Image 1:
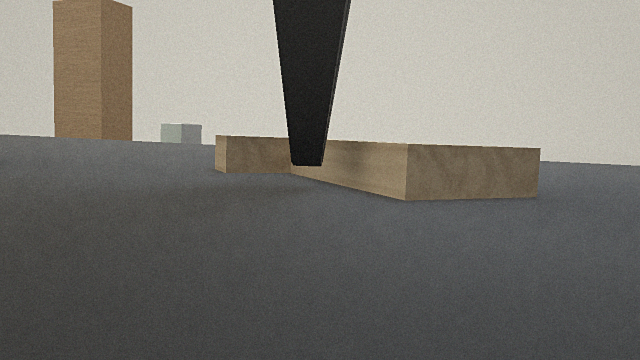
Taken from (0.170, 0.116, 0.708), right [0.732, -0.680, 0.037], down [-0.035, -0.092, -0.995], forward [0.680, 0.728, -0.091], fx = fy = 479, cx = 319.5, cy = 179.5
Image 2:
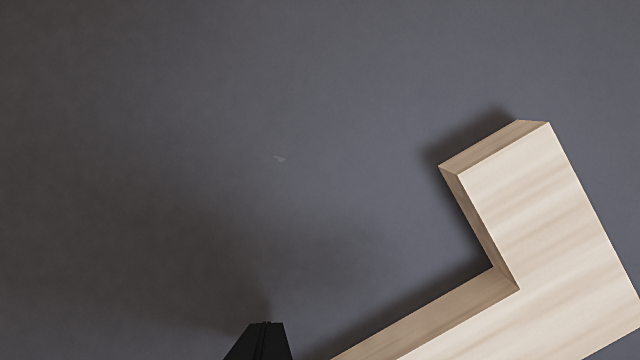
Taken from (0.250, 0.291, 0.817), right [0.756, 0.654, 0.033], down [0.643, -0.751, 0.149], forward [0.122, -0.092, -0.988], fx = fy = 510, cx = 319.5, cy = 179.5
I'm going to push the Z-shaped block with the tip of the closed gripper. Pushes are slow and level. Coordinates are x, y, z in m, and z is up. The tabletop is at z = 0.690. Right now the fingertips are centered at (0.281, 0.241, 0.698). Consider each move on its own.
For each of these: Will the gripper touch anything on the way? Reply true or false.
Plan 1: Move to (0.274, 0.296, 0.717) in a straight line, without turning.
false
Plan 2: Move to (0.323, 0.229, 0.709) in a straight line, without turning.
true
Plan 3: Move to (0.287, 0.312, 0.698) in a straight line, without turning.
true
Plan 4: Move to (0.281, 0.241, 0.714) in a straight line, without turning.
false
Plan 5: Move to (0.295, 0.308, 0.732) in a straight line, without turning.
false
